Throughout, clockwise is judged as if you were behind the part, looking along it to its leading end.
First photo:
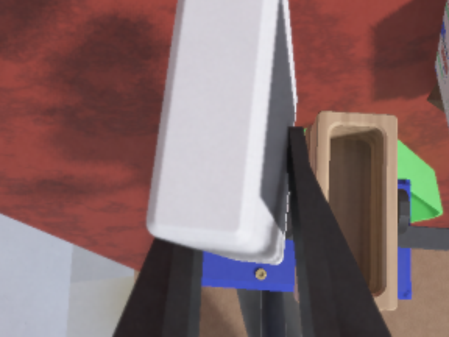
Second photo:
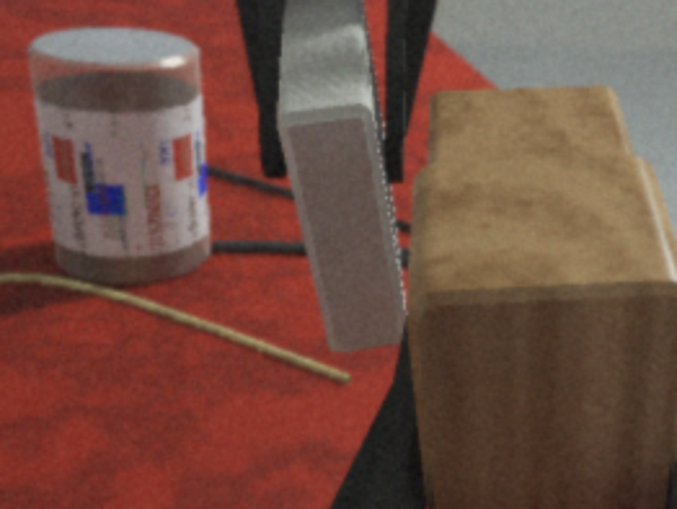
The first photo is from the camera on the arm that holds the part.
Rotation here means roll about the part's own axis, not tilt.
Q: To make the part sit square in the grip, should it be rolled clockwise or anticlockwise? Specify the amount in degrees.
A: 7° anticlockwise
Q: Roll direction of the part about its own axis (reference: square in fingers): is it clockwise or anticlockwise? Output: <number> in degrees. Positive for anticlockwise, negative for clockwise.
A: -7
